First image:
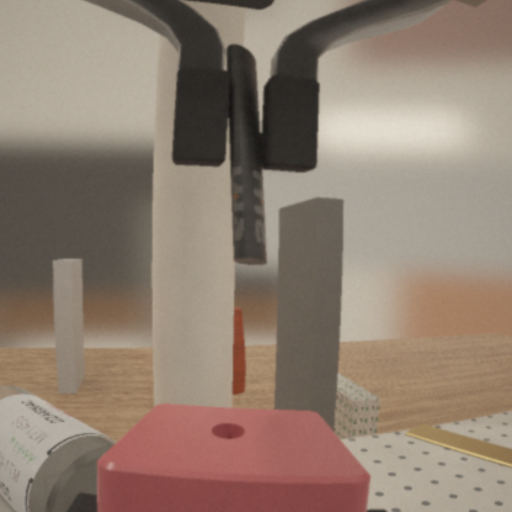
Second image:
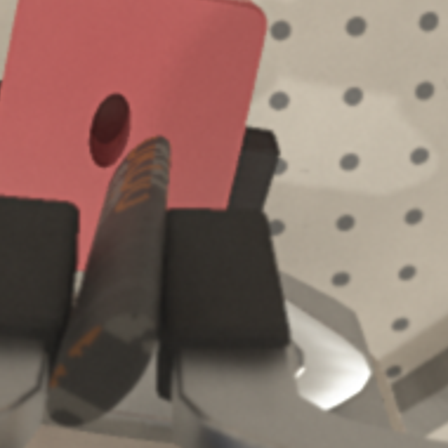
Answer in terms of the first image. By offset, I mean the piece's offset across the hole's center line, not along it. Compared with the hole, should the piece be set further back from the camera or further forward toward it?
Further forward
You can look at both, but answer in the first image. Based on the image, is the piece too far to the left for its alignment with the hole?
No
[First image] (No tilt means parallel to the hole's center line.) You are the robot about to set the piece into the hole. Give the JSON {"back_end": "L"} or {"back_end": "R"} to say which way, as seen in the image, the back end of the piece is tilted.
{"back_end": "L"}
